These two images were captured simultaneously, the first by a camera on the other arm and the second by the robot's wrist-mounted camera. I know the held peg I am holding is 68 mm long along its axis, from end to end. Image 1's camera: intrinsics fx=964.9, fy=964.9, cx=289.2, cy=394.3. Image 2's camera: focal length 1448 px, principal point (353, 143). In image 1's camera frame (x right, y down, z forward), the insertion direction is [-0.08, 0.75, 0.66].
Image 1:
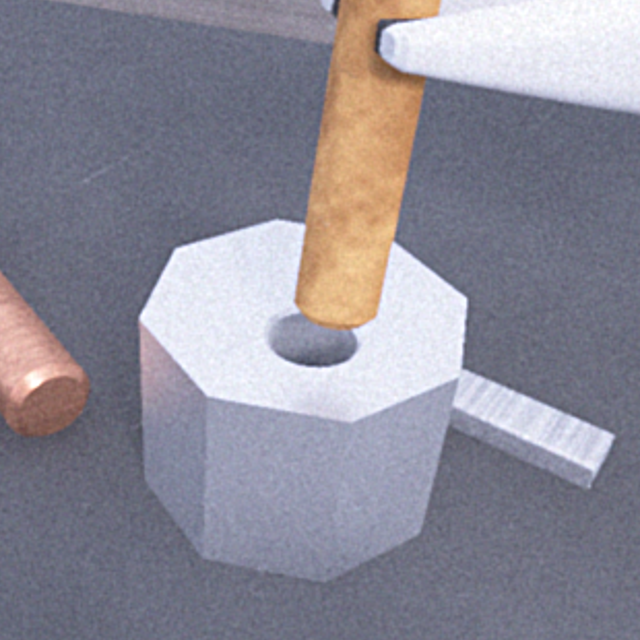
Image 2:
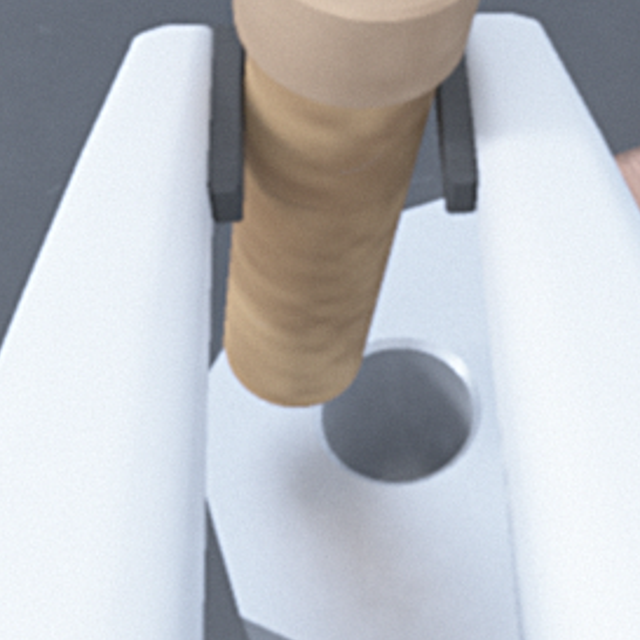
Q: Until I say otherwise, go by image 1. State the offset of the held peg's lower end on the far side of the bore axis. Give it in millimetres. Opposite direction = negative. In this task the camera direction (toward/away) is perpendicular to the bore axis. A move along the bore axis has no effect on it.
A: -9.6
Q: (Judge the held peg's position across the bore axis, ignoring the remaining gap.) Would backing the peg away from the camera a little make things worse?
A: No
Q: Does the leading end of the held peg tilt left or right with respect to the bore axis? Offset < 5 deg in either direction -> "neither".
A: neither
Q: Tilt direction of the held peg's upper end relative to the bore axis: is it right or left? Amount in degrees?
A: right, 3 deg
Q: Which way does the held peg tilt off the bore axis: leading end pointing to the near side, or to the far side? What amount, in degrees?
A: near side, 13 deg
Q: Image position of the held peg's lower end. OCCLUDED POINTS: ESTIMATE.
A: (333, 316)
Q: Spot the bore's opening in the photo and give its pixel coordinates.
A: (312, 335)
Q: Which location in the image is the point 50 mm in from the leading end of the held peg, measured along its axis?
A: (389, 6)
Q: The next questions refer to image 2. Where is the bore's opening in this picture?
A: (396, 408)
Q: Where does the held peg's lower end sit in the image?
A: (292, 350)
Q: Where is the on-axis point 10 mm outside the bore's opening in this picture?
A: (390, 360)
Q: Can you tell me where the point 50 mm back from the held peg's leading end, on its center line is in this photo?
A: (342, 71)
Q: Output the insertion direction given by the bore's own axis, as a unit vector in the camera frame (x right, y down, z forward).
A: [0.09, 0.65, 0.76]
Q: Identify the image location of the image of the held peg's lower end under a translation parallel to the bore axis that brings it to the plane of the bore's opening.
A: (305, 408)
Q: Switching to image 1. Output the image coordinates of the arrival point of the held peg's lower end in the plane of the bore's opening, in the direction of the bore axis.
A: (326, 370)
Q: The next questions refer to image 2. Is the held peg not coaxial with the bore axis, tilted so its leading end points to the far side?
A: yes
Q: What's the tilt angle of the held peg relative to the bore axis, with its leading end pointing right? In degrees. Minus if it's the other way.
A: -10
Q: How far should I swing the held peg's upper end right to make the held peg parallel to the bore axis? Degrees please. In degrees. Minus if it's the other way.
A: -10
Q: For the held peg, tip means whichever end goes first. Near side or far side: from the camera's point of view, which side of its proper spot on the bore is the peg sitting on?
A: Far side
